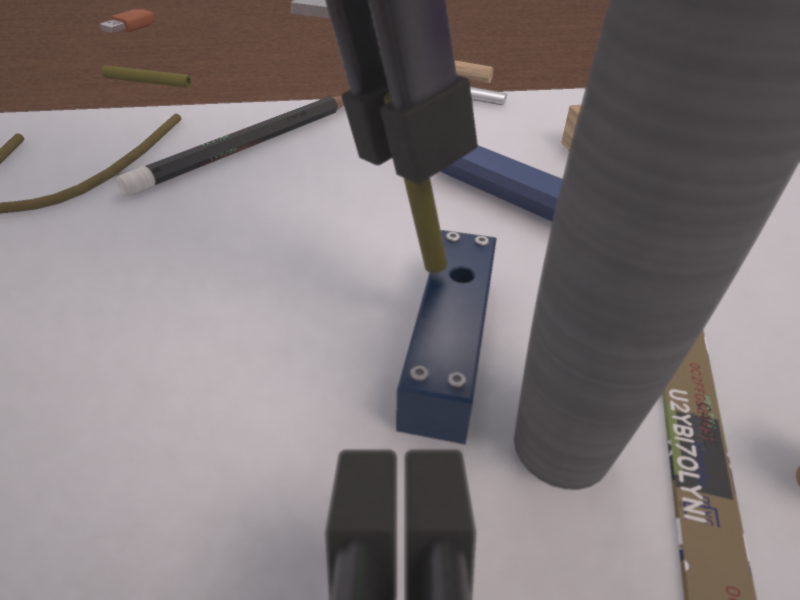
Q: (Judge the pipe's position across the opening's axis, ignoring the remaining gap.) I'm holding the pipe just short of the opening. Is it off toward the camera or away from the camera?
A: It's off toward the camera.

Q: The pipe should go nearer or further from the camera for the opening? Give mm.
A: Further, 2 mm.

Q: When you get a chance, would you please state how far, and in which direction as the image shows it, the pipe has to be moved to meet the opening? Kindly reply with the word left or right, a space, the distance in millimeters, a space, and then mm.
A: right 8 mm

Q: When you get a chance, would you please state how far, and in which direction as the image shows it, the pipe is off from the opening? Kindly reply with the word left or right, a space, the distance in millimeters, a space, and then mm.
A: left 8 mm

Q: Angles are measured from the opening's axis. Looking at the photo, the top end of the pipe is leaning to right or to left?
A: left
